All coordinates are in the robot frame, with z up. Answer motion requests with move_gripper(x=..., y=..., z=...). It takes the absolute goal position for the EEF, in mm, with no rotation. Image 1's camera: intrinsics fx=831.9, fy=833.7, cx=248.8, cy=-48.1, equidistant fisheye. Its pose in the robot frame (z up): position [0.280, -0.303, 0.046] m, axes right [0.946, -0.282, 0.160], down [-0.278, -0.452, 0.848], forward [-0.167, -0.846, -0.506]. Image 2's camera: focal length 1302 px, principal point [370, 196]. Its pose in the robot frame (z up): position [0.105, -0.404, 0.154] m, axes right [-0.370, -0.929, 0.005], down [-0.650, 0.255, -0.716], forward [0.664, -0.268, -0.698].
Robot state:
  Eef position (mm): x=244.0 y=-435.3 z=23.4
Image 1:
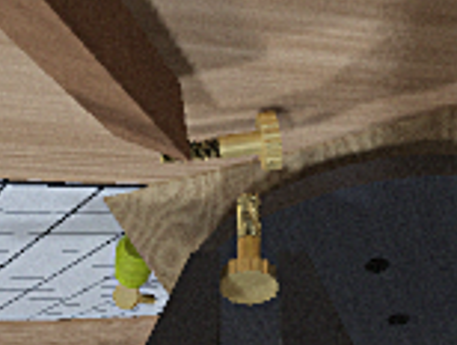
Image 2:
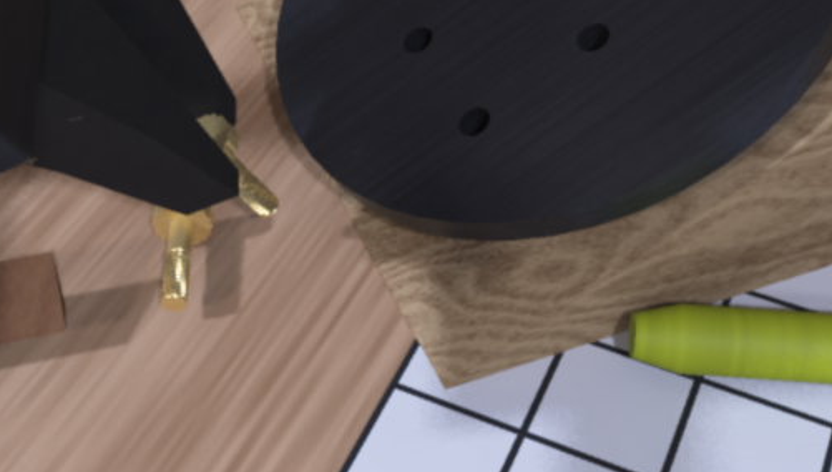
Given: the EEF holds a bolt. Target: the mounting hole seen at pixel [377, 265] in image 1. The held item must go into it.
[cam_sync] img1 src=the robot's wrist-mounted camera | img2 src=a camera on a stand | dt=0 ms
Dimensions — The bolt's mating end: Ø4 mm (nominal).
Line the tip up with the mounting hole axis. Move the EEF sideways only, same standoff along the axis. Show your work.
Now at x=244.0 y=-435.3 z=23.4
Move by x=16.2 y=-29.2 z=16.5
x: 244.0 + 16.2 = 260.2
y: -435.3 - 29.2 = -464.5
z: 23.4 + 16.5 = 39.9
=> move_gripper(x=260.2, y=-464.5, z=39.9)
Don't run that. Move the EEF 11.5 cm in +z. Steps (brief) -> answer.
Now at x=244.0 y=-435.3 z=23.4
Move by x=0.0 y=0.0 z=115.0
x: 244.0 + 0.0 = 244.0
y: -435.3 + 0.0 = -435.3
z: 23.4 + 115.0 = 138.4
=> move_gripper(x=244.0, y=-435.3, z=138.4)
